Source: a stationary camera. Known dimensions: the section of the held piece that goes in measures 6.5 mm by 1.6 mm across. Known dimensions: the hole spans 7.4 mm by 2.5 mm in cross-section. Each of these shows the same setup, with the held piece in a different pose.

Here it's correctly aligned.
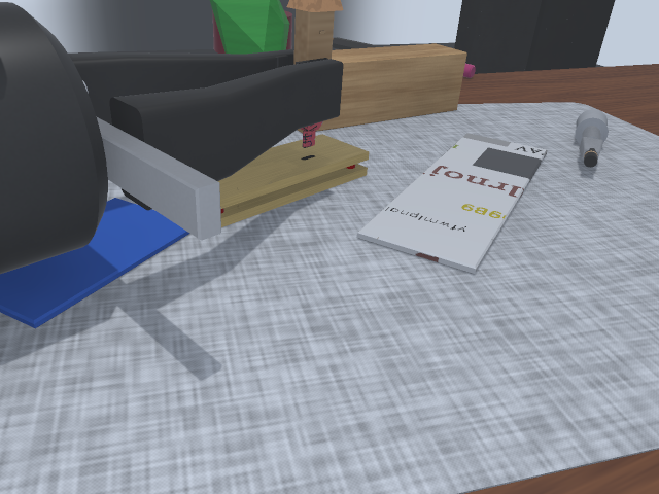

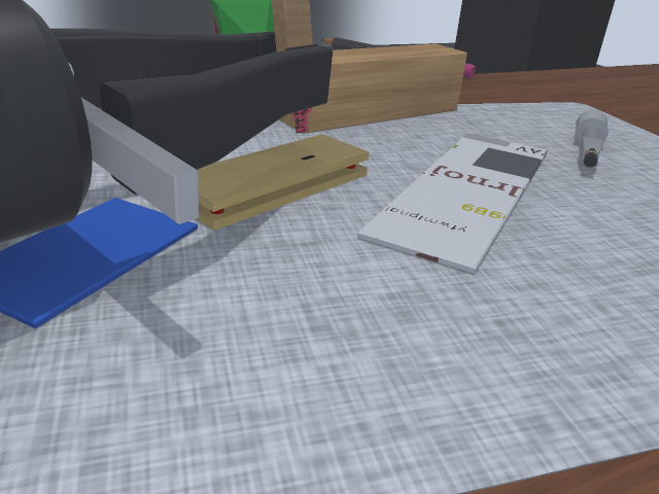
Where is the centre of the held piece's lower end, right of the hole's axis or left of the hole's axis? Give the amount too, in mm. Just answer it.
Left, 2.8 mm
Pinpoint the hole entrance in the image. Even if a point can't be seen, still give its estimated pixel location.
(308, 157)

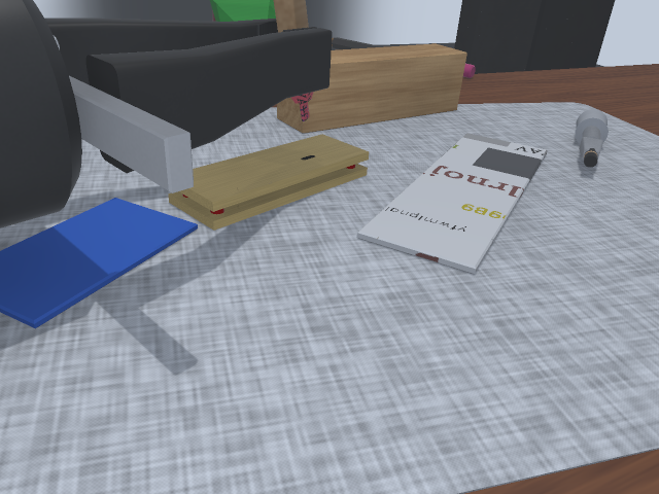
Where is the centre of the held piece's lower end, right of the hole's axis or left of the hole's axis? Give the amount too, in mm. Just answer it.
Left, 1.7 mm
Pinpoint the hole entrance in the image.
(308, 157)

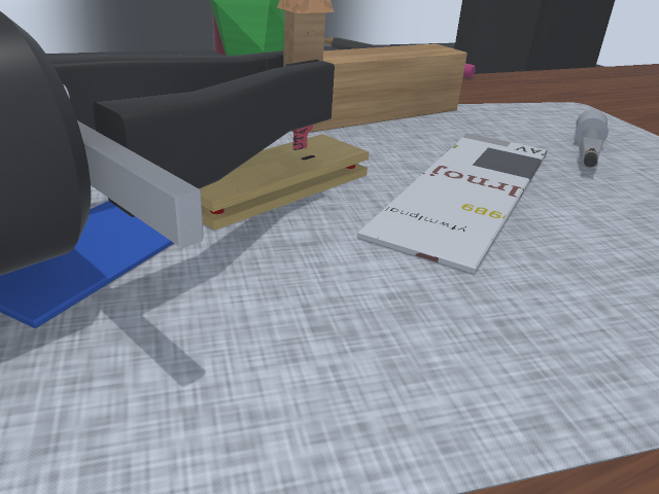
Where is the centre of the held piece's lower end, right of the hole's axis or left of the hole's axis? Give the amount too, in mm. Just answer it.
Left, 3.5 mm
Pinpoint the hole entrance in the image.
(308, 157)

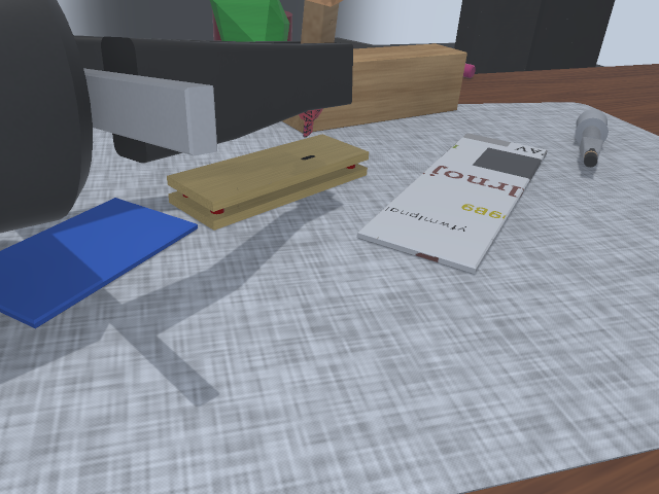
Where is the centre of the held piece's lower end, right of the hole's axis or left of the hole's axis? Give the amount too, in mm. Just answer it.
Left, 0.6 mm
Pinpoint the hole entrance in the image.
(308, 157)

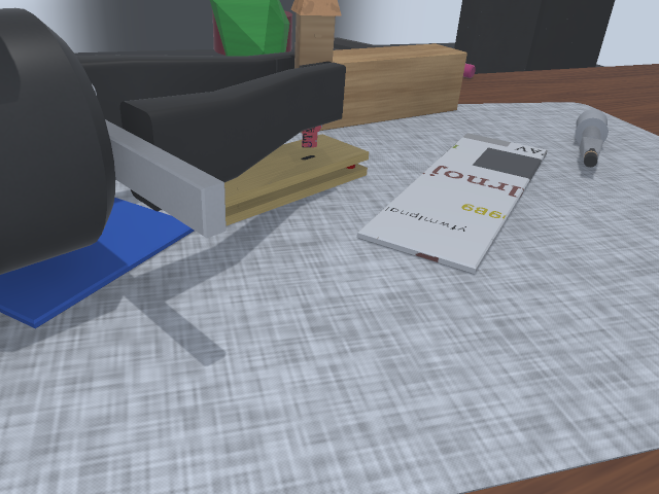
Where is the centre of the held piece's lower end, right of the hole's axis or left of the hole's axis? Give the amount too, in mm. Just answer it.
Right, 0.3 mm
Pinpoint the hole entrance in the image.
(308, 157)

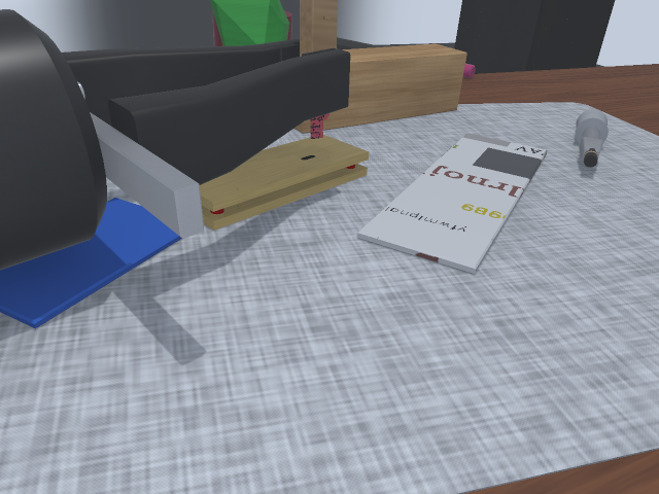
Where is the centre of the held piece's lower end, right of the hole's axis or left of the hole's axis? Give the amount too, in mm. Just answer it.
Right, 3.1 mm
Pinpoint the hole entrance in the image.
(308, 157)
